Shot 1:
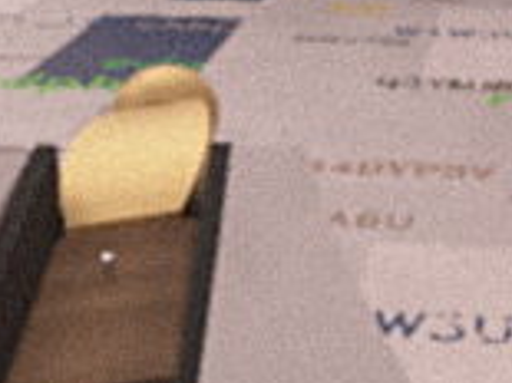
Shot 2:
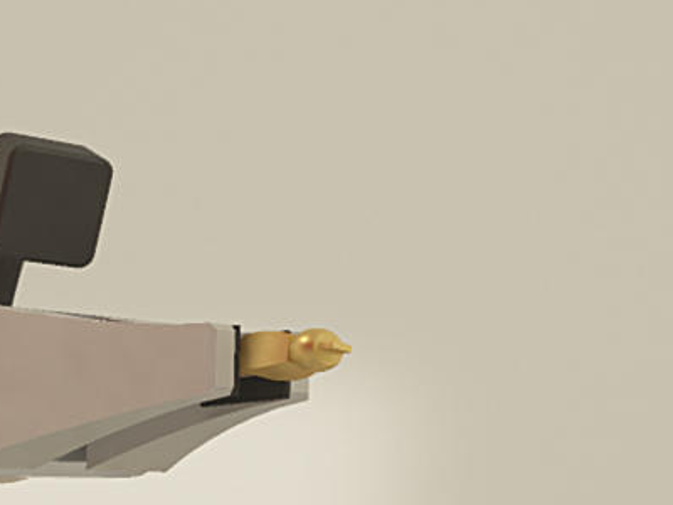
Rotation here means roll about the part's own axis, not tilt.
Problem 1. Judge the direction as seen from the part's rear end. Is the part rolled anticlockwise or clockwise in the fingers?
anticlockwise
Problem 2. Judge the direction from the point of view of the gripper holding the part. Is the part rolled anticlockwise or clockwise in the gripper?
anticlockwise
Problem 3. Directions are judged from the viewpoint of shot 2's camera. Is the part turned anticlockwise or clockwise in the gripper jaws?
clockwise
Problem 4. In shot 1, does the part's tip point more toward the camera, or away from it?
away
